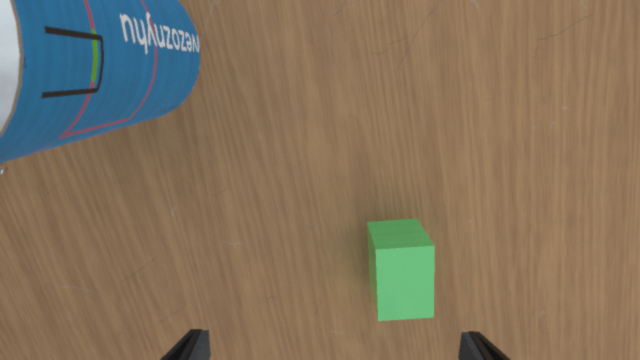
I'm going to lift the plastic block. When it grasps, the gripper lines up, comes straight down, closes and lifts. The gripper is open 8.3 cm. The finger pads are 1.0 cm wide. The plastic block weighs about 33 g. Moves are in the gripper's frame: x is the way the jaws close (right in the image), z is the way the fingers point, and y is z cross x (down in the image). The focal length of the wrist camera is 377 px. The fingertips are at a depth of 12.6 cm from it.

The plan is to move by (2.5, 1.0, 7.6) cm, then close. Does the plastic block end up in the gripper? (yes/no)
yes

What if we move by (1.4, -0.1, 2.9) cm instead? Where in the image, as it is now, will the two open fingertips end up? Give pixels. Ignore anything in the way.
(265, 290) and (469, 292)
